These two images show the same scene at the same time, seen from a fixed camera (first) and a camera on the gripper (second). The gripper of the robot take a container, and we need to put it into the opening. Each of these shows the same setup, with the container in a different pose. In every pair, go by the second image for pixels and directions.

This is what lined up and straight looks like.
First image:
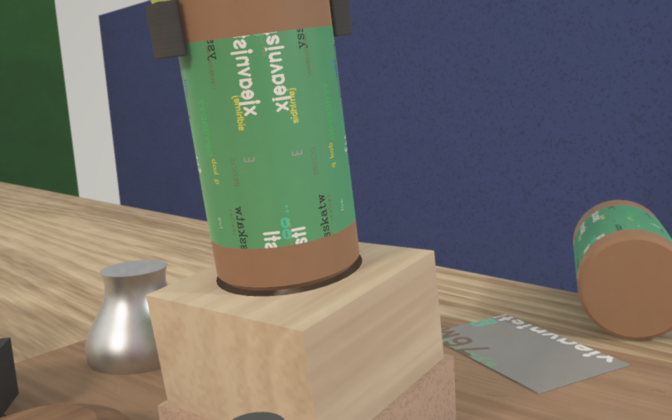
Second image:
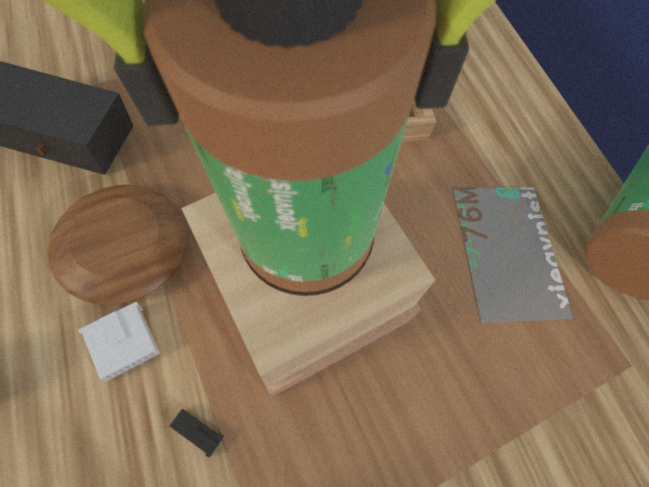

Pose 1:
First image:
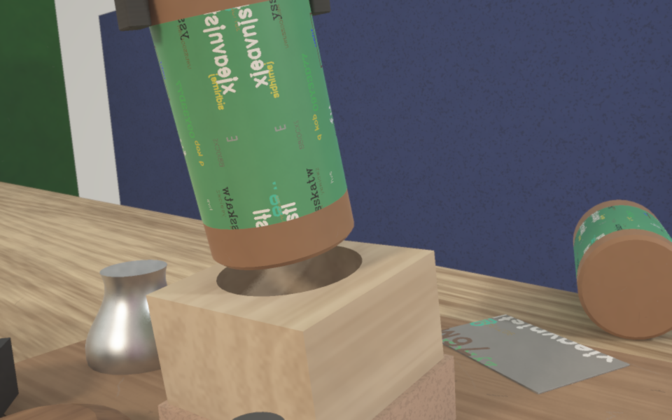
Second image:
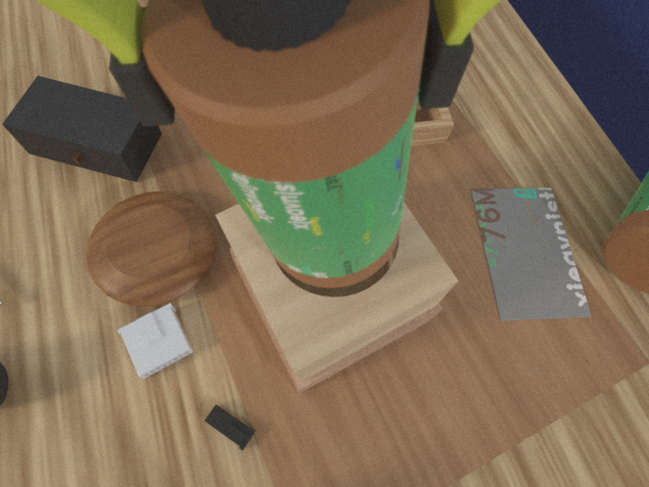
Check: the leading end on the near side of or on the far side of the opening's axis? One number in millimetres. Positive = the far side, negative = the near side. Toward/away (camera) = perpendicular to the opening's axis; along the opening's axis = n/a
-0.3

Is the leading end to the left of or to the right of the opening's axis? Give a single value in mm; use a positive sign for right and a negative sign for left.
-0.7

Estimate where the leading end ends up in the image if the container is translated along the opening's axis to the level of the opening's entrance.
[332, 235]

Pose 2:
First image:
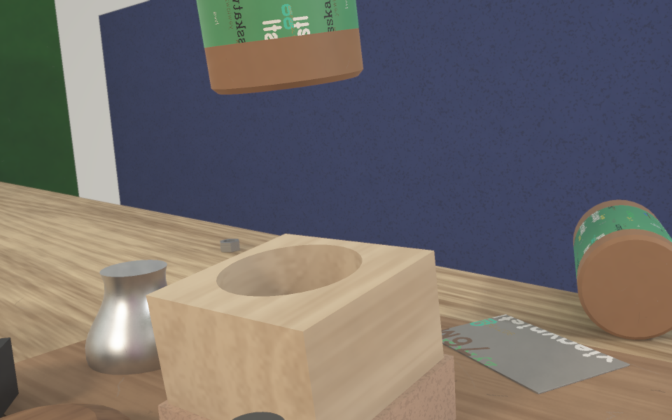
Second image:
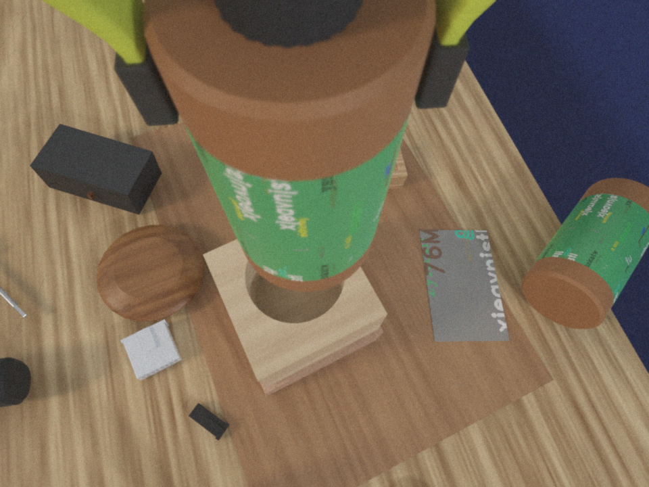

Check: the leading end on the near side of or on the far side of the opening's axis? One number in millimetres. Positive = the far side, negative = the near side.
-4.2

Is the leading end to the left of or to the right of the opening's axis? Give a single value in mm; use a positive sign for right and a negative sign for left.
8.1

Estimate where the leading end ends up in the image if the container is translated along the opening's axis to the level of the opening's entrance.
[310, 278]

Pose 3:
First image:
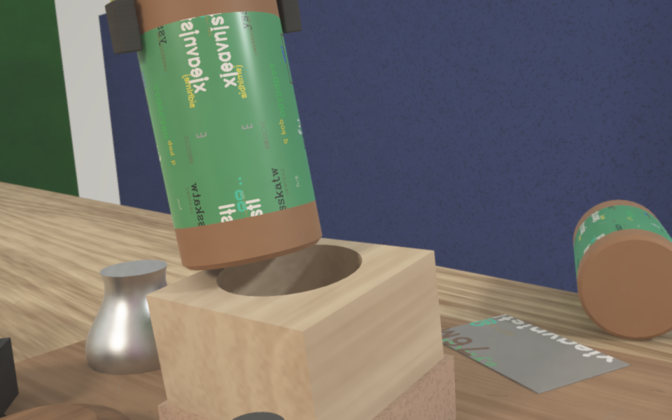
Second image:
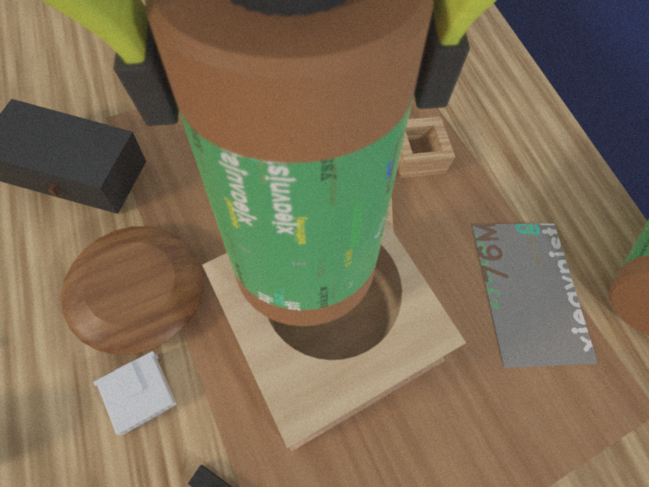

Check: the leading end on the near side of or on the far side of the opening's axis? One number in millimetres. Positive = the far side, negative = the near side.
8.7

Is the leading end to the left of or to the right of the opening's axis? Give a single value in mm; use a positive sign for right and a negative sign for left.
-10.5

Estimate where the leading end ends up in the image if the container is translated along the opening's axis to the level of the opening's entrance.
[305, 267]

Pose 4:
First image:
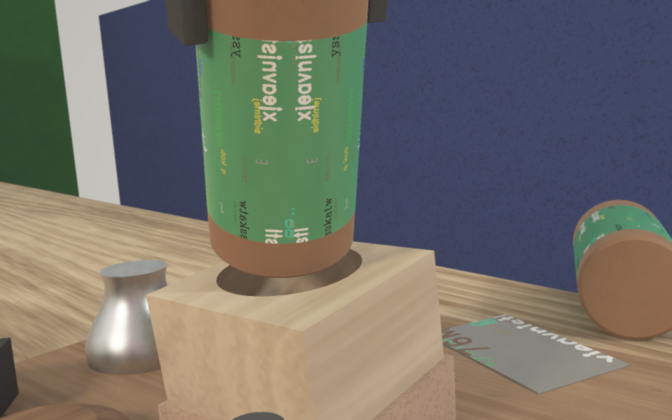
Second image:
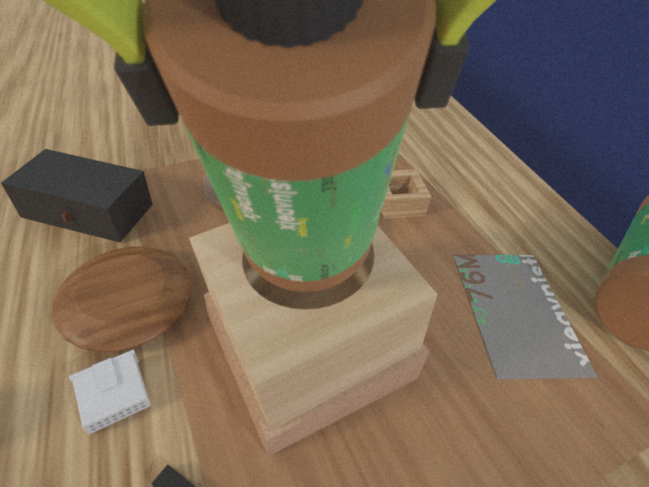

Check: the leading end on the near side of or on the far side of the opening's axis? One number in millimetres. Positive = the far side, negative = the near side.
3.5

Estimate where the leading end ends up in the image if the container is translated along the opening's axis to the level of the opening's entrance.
[308, 247]

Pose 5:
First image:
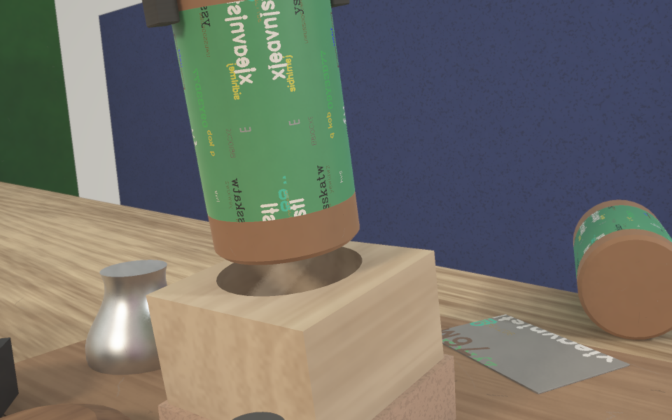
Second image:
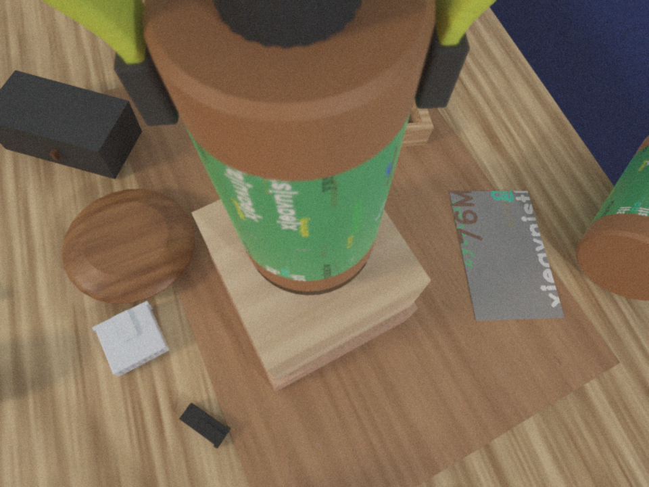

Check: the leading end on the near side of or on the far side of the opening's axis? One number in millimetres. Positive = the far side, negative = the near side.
-2.8

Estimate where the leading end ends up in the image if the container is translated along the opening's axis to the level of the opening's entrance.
[310, 239]
